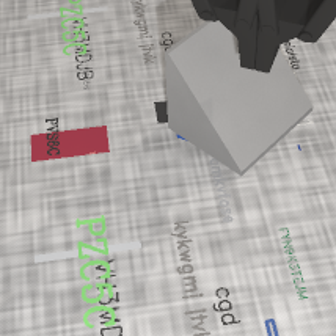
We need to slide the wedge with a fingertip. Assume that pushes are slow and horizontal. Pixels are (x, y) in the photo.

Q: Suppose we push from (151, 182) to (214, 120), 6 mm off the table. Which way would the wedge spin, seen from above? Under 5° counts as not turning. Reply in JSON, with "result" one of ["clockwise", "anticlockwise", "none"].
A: {"result": "none"}
